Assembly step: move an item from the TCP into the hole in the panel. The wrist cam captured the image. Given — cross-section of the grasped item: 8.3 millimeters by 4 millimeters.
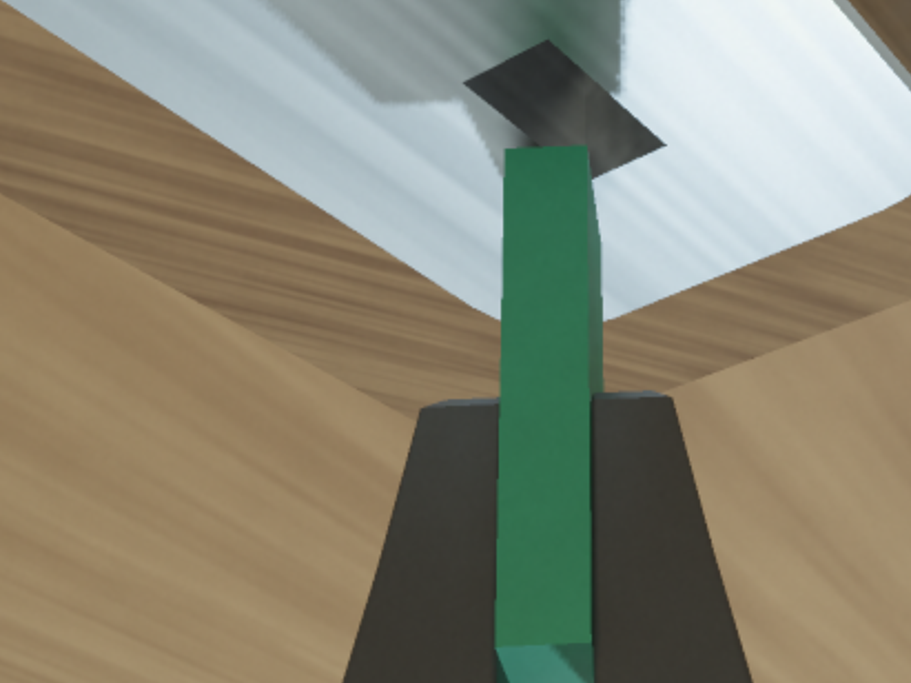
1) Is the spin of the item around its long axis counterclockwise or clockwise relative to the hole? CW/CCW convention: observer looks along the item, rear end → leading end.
clockwise

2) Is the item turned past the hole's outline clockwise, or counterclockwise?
clockwise

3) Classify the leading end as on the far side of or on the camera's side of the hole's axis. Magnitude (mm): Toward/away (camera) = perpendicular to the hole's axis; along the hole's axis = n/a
far side, 4.6 mm

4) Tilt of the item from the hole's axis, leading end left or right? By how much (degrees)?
0 deg

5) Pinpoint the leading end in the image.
(555, 198)

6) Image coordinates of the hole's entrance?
(568, 115)

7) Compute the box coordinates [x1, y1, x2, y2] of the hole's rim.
[461, 39, 667, 182]

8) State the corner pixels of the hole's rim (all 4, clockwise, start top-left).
(461, 82), (547, 39), (667, 145), (585, 182)

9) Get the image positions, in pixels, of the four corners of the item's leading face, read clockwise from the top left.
(504, 148), (586, 145), (601, 244), (526, 247)

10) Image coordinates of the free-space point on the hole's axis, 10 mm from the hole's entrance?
(568, 288)

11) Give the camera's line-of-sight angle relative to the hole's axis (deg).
51 deg

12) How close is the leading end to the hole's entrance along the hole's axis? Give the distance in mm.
1.6 mm

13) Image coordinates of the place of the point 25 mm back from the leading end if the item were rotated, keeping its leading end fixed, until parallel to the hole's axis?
(554, 662)

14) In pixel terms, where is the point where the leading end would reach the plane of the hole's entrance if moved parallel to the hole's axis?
(555, 173)

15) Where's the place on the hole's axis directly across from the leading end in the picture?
(568, 140)
